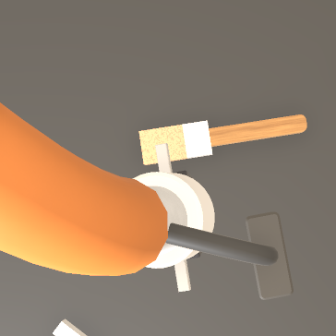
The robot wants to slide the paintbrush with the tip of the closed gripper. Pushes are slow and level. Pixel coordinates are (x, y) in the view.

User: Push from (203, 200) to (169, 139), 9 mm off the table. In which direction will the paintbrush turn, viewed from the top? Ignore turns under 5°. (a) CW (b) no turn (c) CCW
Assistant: a
